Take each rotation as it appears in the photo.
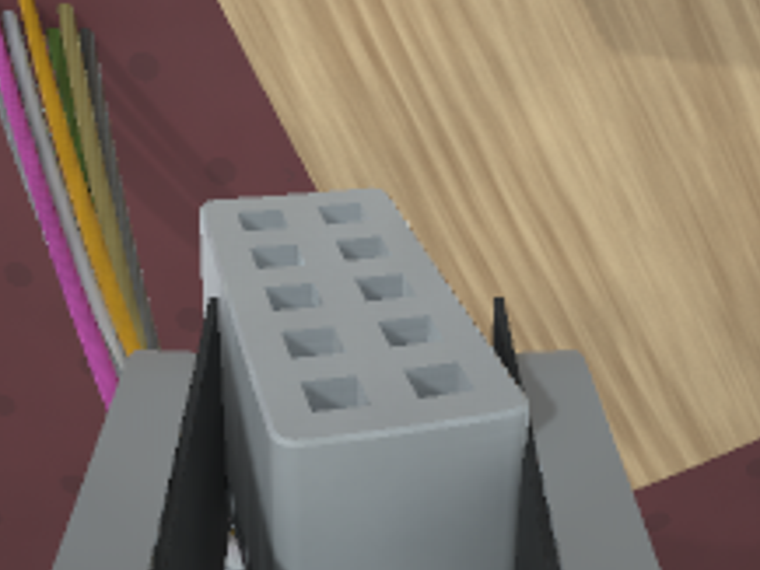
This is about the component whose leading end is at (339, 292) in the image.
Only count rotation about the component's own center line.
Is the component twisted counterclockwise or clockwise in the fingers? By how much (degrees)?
Counterclockwise, 13°

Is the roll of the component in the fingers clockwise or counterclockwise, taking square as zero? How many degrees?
Counterclockwise, 13°
